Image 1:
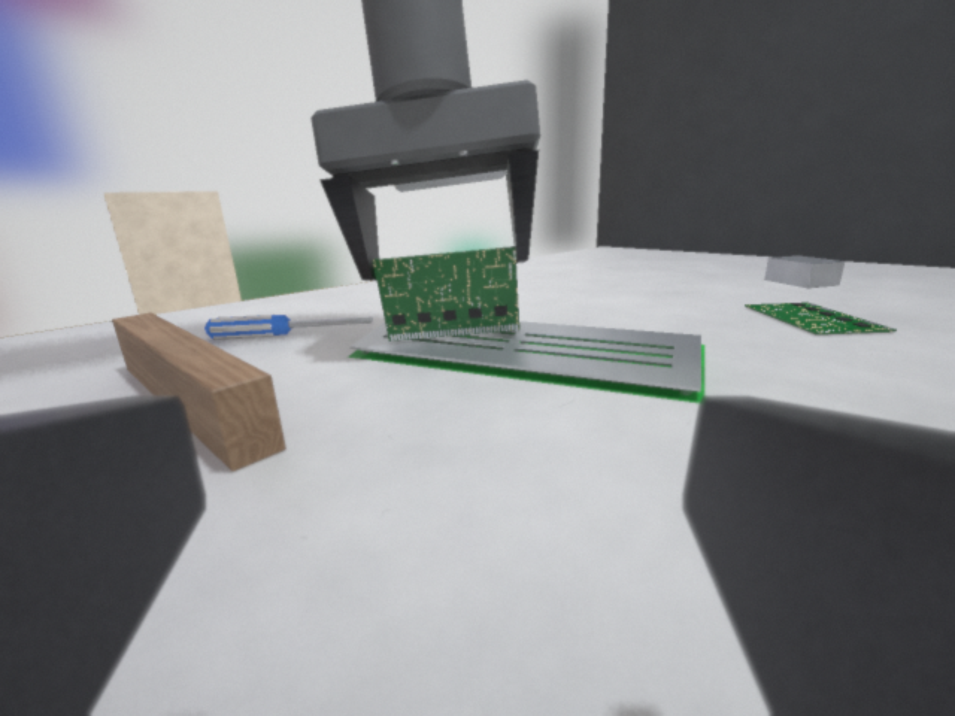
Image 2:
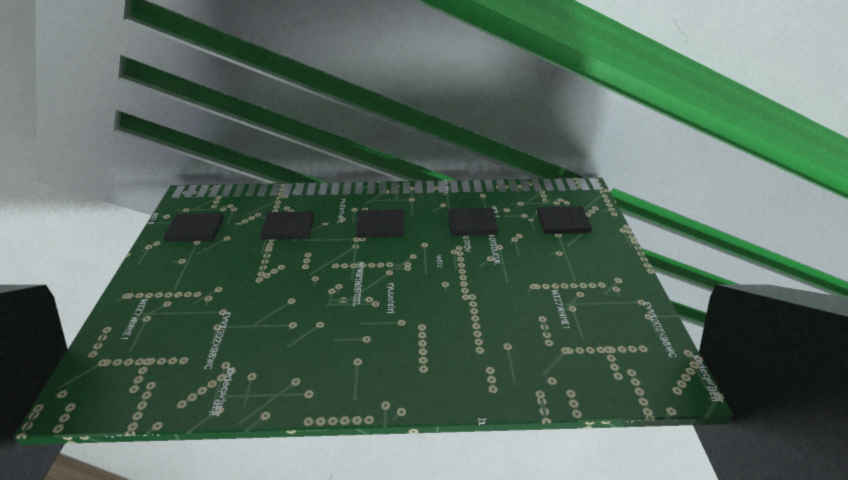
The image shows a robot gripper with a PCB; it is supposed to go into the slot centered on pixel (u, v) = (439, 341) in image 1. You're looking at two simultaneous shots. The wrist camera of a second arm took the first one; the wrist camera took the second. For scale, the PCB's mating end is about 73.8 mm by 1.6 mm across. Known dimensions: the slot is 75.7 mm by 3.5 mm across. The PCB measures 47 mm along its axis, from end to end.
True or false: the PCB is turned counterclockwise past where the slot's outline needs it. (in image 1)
True

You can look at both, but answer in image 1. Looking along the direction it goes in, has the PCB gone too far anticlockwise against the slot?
Yes

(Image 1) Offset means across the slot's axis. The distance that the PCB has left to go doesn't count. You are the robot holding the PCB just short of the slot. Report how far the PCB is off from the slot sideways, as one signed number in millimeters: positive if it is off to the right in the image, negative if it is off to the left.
+9 mm

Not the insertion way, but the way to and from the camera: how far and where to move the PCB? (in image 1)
3 mm closer to the camera

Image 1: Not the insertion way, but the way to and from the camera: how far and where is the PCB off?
3 mm too far from the camera
